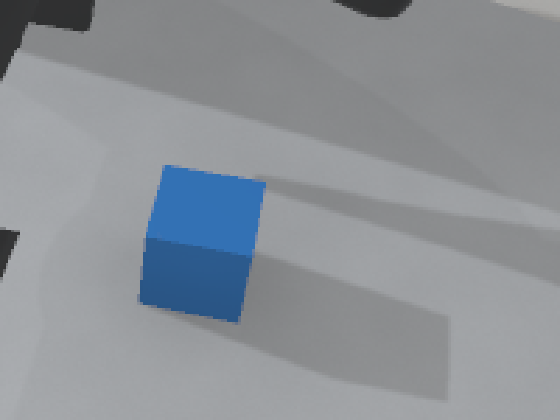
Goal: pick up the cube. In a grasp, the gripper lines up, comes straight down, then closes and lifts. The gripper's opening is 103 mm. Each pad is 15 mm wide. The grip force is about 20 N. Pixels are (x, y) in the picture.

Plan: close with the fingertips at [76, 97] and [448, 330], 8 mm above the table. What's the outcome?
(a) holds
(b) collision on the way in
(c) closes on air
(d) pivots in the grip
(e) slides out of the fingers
e
